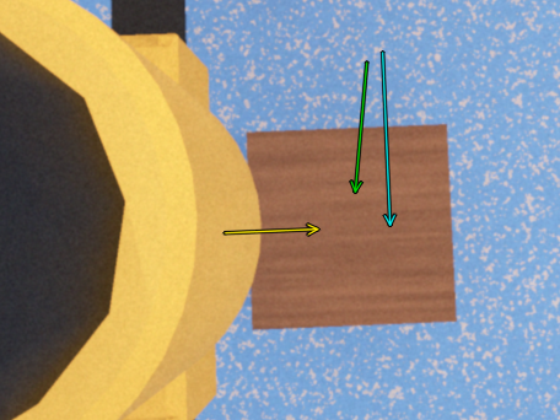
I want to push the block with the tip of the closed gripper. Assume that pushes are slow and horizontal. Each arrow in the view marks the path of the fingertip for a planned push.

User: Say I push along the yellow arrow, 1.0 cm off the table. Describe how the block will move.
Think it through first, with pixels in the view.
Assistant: The push goes from [224, 233] to [317, 229].
In the view, it goes mostly right.
The center of mass is at [351, 227].
The push's line passes through the center of mass.
Pushing right, through the center of mass, slides it with almost no turn.
Answer: It slides along with almost no turn.
